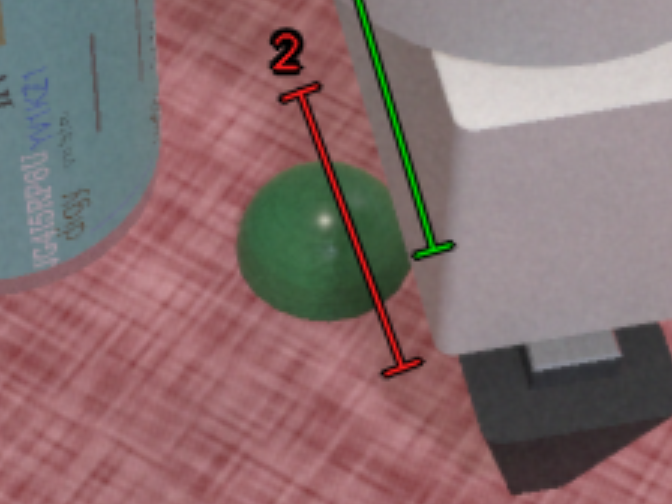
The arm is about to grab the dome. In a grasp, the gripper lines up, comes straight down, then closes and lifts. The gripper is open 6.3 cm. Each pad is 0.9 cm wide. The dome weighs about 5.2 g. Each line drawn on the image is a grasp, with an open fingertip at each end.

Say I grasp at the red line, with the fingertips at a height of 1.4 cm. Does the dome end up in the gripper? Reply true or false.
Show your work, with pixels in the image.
Open fingertips: (300, 92) and (402, 367)
Way in: clear.
The fingers overlap it by 0.3 cm from their tips.
They meet a corner or a slope.
That's too steep for friction to hold.
Answer: false
